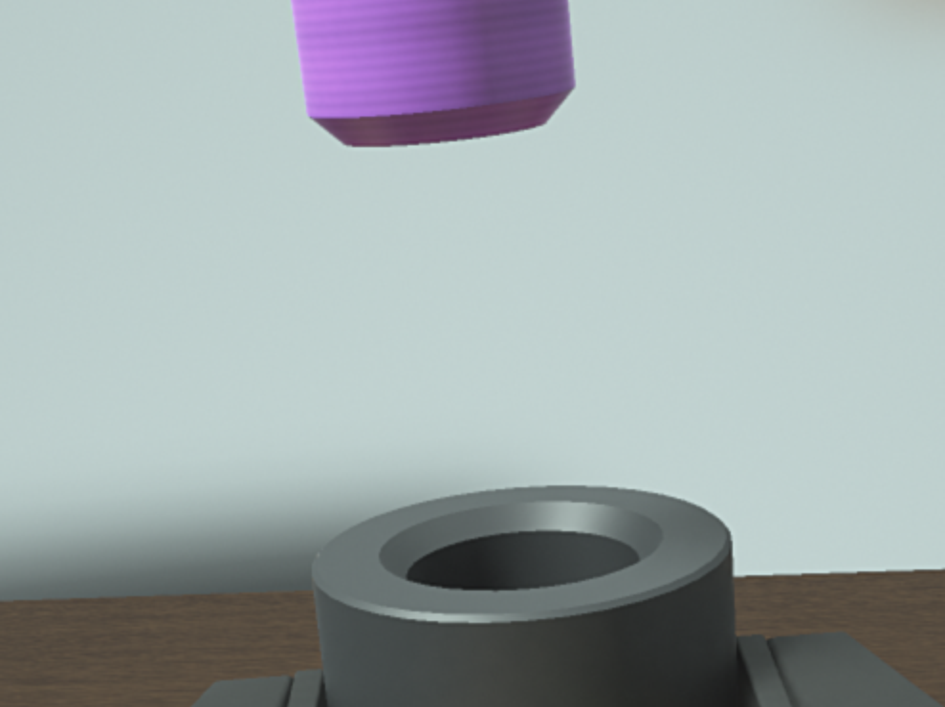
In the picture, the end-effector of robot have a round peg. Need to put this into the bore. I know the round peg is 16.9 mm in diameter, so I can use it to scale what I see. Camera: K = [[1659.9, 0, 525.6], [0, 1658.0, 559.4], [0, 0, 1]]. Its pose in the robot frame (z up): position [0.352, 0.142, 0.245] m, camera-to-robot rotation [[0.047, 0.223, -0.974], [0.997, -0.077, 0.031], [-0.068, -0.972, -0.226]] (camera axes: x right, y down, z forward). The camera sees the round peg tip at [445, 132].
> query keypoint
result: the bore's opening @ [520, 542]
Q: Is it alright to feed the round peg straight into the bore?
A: Not yet. Move the round peg 3 mm right and 8 mm farther from the camera. Then slide it straight in.

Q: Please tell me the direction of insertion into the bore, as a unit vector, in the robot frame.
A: [-0.09, 0.01, -1.00]

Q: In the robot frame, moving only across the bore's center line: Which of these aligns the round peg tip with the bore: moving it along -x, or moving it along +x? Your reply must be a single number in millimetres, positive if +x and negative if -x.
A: -8

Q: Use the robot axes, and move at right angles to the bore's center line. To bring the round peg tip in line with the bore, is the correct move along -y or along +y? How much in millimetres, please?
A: 3 mm +y

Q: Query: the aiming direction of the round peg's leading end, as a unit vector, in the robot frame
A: [-0.11, 0.04, -0.99]

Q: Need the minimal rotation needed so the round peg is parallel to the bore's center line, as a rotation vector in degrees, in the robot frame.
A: [-1, -1, 0]

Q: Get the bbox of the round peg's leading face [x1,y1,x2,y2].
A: [343, 118, 546, 147]

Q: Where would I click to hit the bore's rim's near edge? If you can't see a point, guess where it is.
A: [525, 580]

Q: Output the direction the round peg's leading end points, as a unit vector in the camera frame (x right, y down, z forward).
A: [0.10, 0.94, 0.34]

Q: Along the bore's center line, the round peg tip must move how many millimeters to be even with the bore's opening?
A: 30 mm

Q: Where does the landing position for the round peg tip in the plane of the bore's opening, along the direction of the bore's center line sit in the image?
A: [484, 579]

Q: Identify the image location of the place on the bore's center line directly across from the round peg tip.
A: [487, 121]
